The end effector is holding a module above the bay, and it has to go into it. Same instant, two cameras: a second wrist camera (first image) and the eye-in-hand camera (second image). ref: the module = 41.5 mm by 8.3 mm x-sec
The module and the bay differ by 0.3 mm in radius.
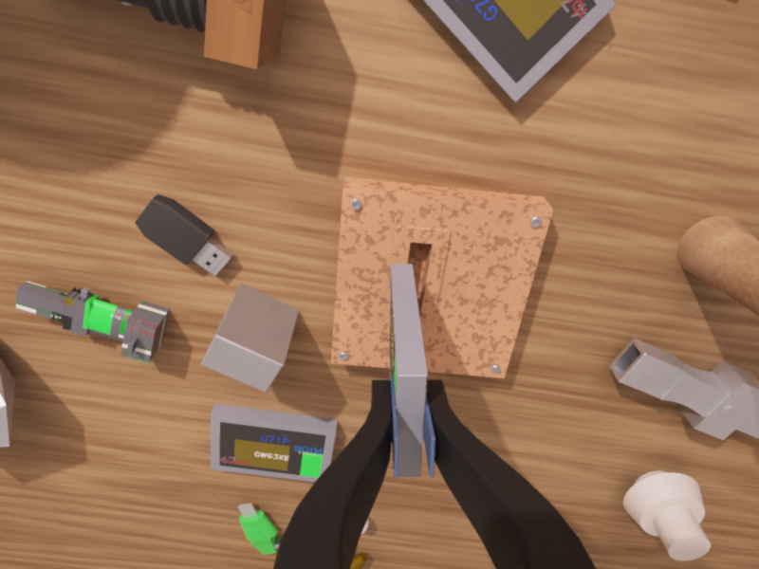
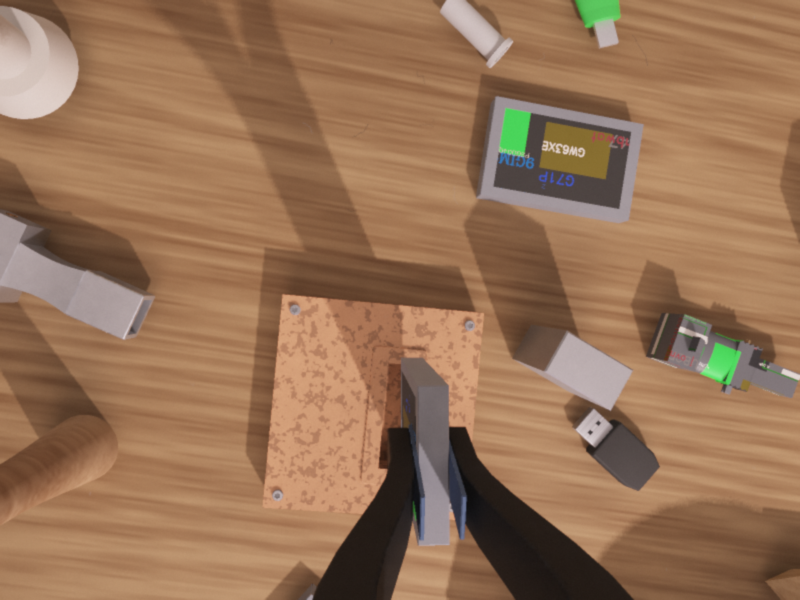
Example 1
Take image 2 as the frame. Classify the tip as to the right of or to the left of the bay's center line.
Right
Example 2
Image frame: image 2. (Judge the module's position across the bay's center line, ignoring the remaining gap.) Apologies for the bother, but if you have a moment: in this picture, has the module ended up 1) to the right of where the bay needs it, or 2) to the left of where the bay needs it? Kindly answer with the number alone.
1
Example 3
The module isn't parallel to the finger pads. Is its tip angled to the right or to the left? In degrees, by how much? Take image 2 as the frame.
0°
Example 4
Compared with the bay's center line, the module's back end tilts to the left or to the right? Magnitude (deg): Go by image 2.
Left, 1°
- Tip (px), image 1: (400, 309)
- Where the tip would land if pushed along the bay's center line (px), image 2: (409, 406)
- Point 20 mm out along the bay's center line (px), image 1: (416, 315)
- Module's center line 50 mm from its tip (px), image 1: (407, 394)
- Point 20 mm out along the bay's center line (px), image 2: (398, 429)
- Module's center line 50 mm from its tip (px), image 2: (426, 449)
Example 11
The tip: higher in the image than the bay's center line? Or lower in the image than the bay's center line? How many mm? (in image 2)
Higher, 4.0 mm
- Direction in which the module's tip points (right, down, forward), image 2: [-0.06, 0.00, 1.00]
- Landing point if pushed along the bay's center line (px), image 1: (399, 296)
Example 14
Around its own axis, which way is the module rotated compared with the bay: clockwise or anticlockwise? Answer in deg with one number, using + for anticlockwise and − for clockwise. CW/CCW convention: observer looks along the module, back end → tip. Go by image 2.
6
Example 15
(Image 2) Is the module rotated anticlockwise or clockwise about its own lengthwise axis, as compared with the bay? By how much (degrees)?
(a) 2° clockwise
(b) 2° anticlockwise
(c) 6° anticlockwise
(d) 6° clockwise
c
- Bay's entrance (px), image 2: (394, 416)
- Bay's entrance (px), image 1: (414, 288)
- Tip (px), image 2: (411, 411)
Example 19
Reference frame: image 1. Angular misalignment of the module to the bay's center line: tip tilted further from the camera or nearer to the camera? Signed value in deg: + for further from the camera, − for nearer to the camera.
0
